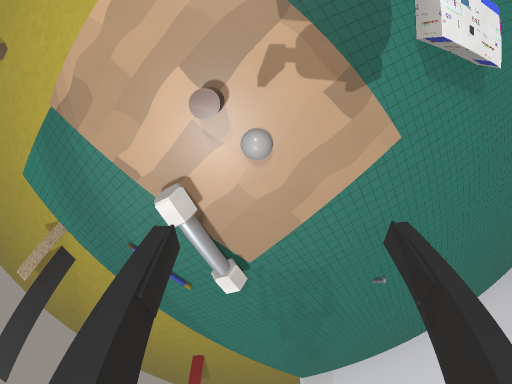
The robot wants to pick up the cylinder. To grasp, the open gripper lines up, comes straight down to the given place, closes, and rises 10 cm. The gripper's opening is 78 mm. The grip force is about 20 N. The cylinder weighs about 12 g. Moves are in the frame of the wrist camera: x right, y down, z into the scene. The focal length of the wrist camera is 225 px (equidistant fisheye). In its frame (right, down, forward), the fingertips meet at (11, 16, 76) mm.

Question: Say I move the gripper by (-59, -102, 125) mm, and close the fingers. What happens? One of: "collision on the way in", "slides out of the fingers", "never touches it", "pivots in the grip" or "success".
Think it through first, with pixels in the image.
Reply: Open fingertips: (168, 105) and (246, 100)
Their height above the table: 19 mm
Way in: clear.
The fingers overlap it by 8 mm from their tips.
Width at the pads: 29 mm
Once gripped, the pads press on it head-on.
Weight: about 12 g
Center of mass: (207, 102), 1 mm horizontally from the middle of where it's gripped
The pads can hold that.
Answer: success
